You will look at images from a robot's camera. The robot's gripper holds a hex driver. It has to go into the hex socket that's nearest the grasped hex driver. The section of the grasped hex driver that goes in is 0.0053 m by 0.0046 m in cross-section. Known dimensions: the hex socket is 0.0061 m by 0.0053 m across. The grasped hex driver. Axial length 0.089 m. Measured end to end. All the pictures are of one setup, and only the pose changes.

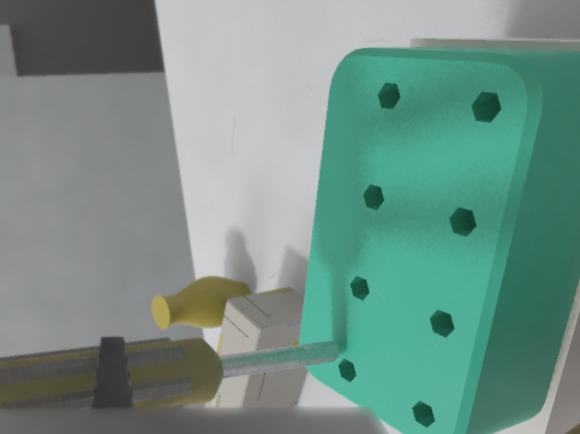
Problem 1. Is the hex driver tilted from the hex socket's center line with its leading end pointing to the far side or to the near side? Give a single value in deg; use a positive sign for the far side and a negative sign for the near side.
-2.2
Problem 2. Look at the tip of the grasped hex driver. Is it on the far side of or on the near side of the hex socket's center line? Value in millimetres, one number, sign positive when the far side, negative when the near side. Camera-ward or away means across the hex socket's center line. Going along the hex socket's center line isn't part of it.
0
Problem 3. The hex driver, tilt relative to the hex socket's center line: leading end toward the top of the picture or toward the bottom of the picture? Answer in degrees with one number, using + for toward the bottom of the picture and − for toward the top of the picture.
5.5

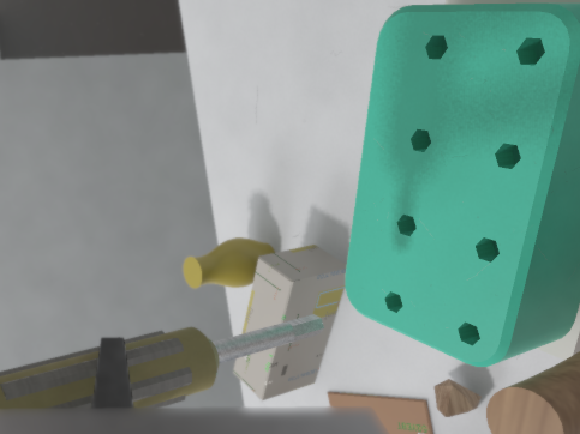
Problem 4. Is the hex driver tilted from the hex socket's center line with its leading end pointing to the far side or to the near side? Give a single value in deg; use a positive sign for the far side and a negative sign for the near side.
0.0
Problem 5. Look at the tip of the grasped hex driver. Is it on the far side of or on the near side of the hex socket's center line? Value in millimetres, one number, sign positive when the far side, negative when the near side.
0
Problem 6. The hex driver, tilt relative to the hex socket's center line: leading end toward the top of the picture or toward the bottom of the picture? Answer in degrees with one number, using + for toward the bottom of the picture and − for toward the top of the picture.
0.0

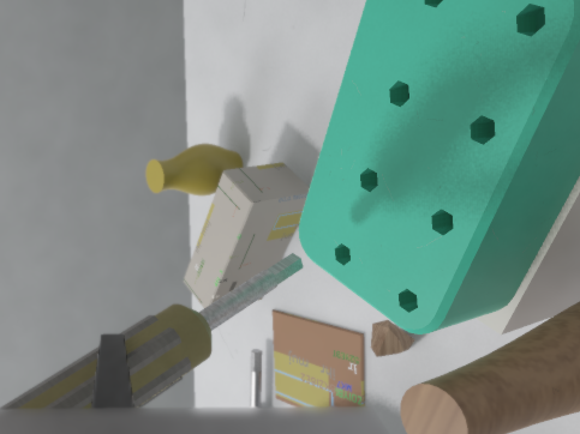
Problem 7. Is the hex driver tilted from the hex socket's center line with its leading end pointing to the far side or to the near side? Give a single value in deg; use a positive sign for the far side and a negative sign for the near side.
0.2
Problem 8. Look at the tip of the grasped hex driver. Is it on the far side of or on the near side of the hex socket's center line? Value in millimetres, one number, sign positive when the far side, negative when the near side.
-2
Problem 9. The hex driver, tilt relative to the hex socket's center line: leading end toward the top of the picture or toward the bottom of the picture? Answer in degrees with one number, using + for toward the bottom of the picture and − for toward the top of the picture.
-16.1

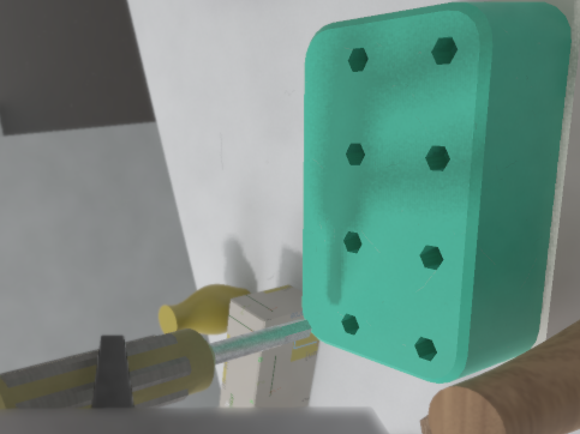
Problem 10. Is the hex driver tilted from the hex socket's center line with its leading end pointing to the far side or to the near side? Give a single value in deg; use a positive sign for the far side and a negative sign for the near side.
4.7
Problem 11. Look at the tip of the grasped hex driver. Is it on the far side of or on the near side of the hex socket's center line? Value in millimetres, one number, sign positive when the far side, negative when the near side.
5
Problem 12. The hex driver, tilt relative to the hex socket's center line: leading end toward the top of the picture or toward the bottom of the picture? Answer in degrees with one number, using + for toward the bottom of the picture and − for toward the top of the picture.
0.0

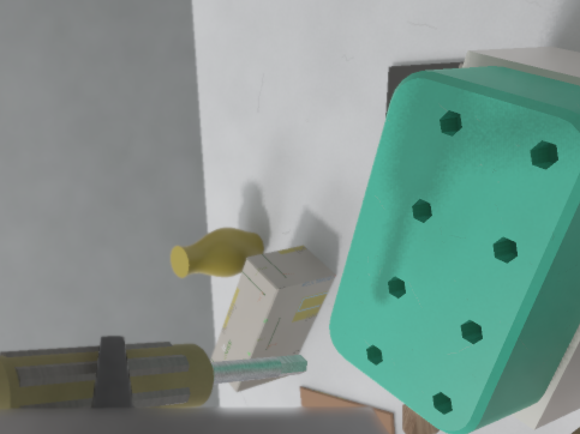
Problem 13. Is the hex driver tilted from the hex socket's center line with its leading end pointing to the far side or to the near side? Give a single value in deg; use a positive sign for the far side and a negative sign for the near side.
9.7
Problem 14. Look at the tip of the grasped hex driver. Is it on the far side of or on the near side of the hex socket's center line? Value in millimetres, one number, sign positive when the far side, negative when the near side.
1
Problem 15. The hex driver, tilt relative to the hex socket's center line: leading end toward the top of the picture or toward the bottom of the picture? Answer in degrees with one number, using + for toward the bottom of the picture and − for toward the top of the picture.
7.9

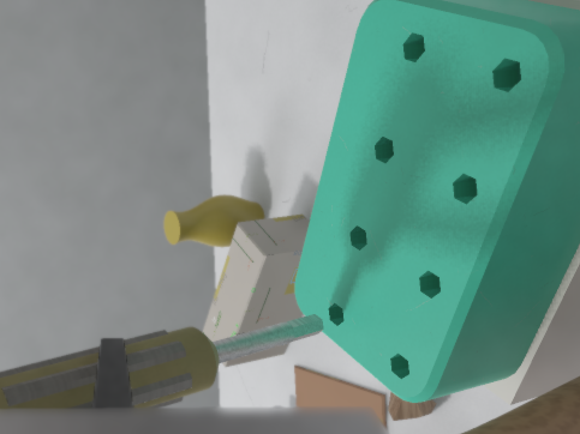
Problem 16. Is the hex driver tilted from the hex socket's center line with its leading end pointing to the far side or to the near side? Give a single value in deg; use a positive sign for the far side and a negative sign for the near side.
4.3
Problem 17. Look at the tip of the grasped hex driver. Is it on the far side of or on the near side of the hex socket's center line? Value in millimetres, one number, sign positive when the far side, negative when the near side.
2
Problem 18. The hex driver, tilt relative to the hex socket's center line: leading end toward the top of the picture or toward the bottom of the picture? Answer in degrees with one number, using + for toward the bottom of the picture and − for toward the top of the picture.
-3.2
